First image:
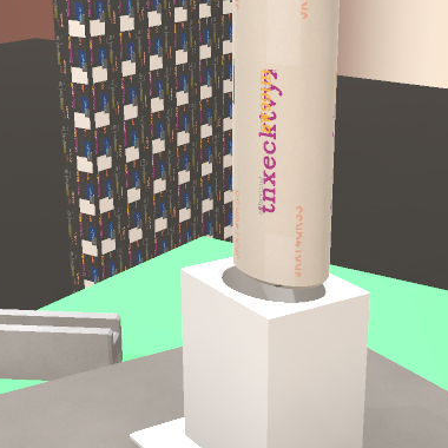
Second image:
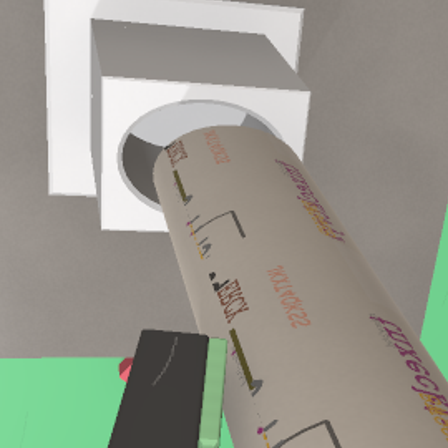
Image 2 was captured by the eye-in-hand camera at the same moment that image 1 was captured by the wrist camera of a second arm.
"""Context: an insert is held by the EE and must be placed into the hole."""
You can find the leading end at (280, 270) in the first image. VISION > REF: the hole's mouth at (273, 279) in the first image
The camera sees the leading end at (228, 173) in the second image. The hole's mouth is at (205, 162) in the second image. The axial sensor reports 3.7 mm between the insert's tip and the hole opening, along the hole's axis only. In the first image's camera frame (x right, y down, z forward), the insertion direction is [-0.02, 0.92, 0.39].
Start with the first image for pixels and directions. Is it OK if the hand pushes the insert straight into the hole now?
Not yet. Shift the insert 1.7 mm left and 3.7 mm away from the camera. Then push it straight in.
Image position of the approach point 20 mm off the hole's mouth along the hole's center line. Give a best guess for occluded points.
(274, 200)
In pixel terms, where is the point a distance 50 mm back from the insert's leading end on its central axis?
(283, 58)
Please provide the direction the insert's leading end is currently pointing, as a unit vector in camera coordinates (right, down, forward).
[-0.02, 0.91, 0.41]
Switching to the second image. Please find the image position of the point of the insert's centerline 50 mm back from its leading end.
(285, 292)
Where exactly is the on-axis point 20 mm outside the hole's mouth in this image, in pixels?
(221, 200)
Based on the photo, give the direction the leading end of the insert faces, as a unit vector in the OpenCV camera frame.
[-0.27, -0.55, 0.79]
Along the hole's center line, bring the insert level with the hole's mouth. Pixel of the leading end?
(225, 167)
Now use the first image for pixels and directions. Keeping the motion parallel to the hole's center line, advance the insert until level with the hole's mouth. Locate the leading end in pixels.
(279, 284)
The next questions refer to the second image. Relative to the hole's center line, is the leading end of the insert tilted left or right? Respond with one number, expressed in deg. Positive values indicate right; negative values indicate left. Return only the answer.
-0.5
